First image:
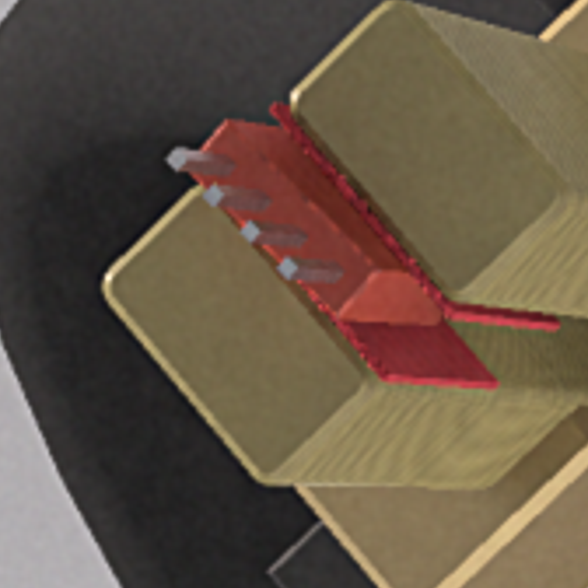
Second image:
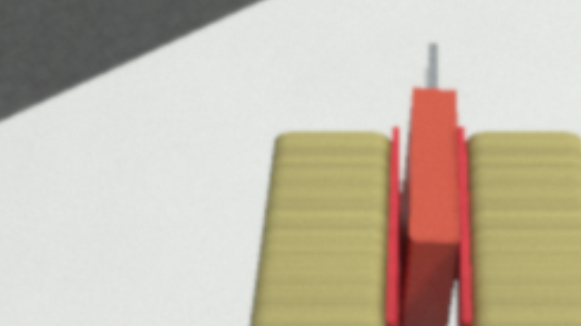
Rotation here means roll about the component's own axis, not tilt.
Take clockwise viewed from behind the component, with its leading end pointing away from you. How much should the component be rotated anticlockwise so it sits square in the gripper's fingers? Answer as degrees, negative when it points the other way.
4.7
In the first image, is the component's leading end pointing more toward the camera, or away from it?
toward
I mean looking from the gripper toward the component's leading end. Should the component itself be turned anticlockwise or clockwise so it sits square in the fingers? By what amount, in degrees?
anticlockwise, 4.7°
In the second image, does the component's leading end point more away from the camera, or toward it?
away
